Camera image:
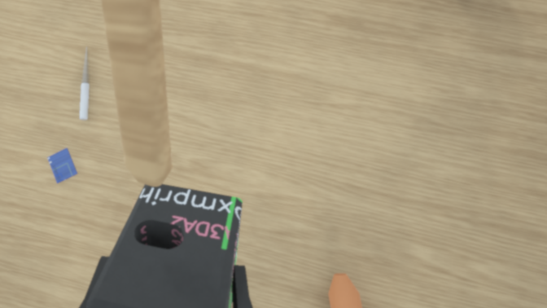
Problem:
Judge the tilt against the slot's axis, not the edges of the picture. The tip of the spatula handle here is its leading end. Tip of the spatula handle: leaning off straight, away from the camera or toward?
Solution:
Toward

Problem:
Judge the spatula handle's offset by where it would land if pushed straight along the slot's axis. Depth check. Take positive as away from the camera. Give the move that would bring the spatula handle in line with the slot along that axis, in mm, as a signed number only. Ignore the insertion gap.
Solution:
+4.2

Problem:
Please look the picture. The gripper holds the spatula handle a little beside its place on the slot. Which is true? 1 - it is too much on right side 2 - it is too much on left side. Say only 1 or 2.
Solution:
2

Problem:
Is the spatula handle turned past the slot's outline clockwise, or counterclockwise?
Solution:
clockwise

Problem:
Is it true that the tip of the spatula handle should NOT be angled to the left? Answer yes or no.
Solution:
no
